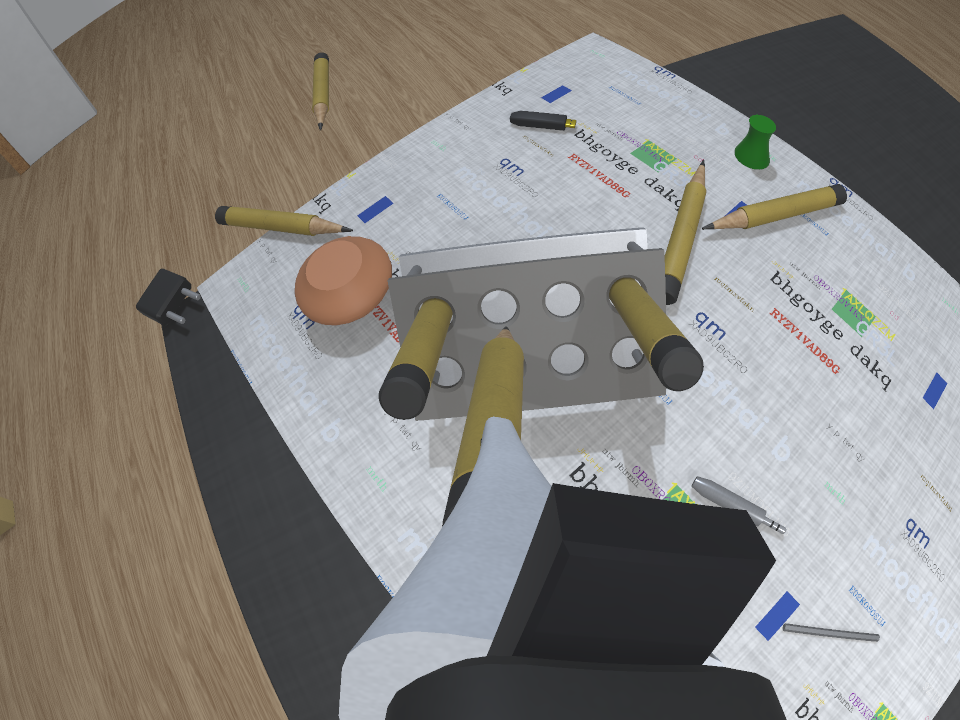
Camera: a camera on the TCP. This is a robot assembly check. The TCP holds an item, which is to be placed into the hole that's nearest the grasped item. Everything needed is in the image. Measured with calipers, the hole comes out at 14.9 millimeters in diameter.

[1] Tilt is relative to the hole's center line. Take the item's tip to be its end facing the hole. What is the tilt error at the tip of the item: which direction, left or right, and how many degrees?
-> Right, 2°

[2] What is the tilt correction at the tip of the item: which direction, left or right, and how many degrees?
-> Left, 2°

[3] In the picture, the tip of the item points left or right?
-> right

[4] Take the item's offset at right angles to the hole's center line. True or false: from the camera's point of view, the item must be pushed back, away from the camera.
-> False

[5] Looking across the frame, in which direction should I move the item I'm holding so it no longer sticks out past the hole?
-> To the left.
